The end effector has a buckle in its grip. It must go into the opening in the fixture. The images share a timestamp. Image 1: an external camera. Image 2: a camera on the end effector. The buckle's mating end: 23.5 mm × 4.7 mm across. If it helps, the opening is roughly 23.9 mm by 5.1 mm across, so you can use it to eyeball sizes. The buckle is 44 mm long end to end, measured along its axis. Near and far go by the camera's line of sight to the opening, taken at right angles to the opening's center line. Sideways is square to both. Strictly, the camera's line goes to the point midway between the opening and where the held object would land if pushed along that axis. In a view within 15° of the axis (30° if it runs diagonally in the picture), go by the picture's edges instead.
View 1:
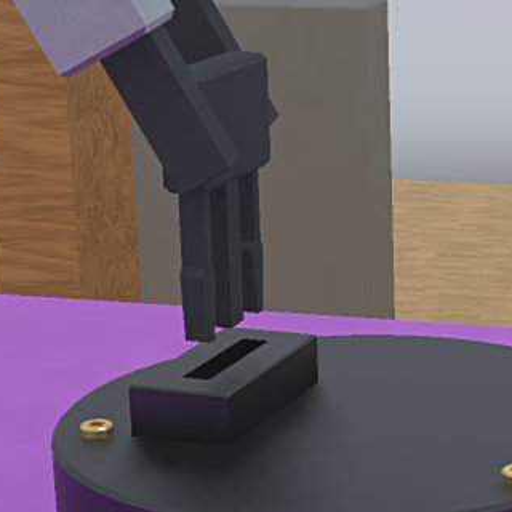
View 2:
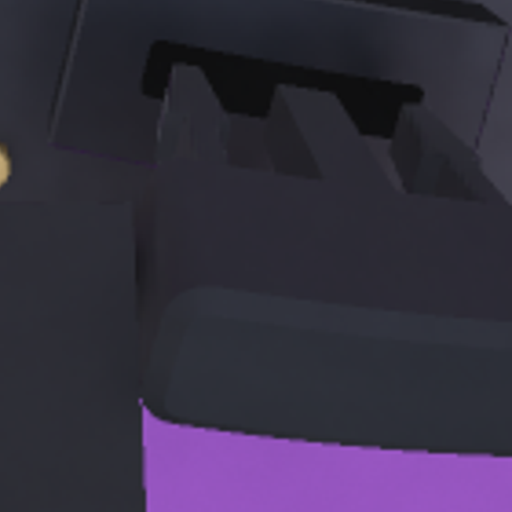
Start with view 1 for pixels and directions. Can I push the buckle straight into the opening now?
Yes. It's lined up and straight, so guide it straight in.
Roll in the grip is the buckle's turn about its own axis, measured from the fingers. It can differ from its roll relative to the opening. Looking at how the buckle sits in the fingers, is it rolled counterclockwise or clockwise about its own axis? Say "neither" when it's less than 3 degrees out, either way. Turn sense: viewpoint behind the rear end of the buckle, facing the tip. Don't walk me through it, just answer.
Clockwise
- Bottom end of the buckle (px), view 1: (225, 324)
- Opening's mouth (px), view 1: (226, 358)
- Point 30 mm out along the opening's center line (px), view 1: (217, 185)
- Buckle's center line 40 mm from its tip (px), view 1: (215, 89)
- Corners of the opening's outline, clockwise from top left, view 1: (180, 377), (242, 338), (269, 340), (208, 380)
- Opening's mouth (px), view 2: (284, 93)
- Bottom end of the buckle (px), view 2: (297, 114)
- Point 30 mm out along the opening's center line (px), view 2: (355, 236)
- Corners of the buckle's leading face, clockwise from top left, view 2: (173, 62), (429, 106), (414, 160), (159, 117)
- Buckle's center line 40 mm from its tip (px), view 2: (420, 354)
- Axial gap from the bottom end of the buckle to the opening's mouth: 6.0 mm
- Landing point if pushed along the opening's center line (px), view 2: (285, 91)
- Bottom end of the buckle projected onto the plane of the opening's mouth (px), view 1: (226, 358)
